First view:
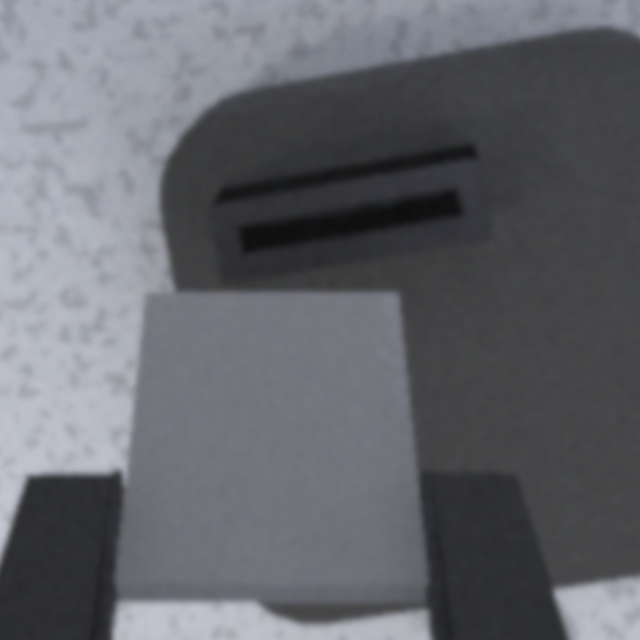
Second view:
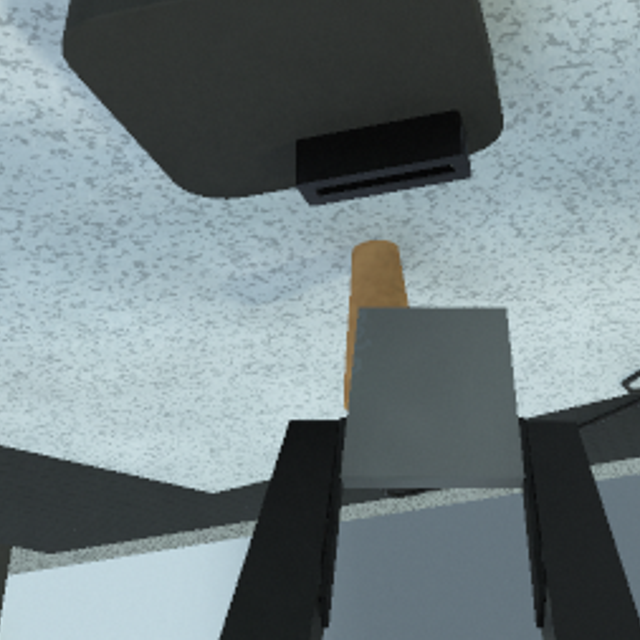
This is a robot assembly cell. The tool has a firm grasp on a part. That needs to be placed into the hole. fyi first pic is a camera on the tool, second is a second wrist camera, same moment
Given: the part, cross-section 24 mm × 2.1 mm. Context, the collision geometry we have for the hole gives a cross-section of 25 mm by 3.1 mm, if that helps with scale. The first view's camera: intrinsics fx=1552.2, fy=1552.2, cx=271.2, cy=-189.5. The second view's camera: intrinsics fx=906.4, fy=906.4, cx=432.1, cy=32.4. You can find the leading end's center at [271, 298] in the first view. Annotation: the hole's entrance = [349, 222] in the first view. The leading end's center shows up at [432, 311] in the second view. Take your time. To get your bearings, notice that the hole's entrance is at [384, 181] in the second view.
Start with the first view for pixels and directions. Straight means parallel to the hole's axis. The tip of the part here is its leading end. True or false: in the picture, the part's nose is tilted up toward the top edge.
True

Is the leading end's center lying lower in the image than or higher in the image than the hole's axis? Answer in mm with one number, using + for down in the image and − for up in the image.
1.5

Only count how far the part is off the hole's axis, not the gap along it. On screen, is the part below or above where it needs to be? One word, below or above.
below

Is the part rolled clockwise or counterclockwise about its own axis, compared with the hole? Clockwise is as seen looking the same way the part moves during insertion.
Clockwise

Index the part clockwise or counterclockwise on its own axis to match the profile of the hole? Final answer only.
Counterclockwise

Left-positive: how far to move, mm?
-6.2 mm

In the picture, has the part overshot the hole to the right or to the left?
It has overshot to the left.
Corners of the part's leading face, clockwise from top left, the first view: [145, 290], [397, 290], [397, 307], [146, 307]
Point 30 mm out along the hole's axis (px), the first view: [334, 298]
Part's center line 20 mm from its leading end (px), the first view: [271, 468]
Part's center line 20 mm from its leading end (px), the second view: [432, 410]
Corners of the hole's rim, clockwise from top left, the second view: [315, 189], [451, 165], [454, 173], [320, 197]
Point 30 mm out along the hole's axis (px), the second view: [396, 346]
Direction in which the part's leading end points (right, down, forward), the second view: [0.00, -0.42, 0.91]
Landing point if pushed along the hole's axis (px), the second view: [419, 174]
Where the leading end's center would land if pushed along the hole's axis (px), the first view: [293, 234]
